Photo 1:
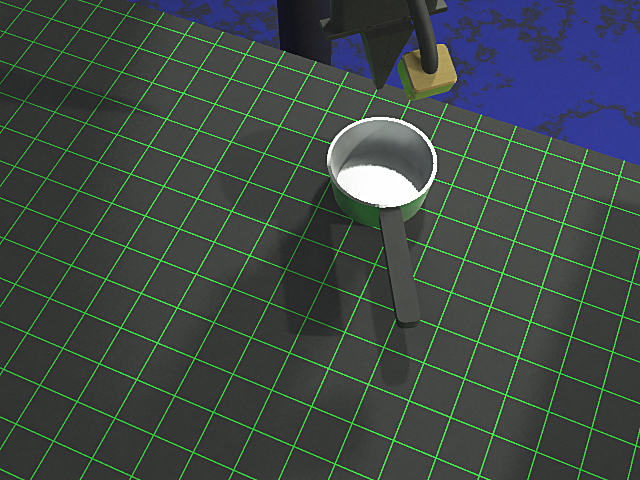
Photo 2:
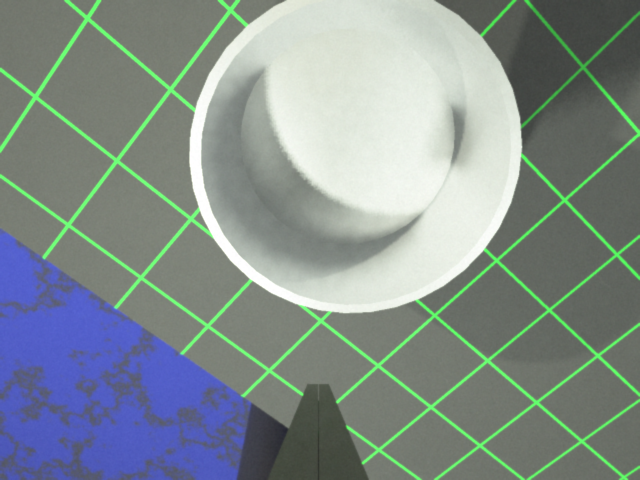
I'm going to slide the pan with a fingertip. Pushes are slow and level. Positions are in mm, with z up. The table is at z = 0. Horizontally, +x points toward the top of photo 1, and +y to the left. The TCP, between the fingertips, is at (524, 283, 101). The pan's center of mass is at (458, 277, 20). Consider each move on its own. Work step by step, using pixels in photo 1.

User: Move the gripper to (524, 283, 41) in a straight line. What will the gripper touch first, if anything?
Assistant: Path of the gripper's tip: (377, 86) to (374, 123)
Height above the table: 101 mm to 41 mm
After 52 mm, a finger hits the pan at (373, 120).
Answer: The pan

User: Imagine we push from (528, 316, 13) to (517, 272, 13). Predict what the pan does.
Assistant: Center of mass: (381, 185)
Path: (343, 136) to (384, 144)
Looking along the push, its line passes 58 mm left of the center of mass.
Pushing on the left turns it clockwise.
Answer: It slides, and turns clockwise by about 30° (seen from above).

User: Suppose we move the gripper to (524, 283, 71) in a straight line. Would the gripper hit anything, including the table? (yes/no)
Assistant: Path of the gripper's tip: (377, 86) to (376, 105)
Height above the table: 101 mm to 71 mm
Nothing is in the way.
Answer: no
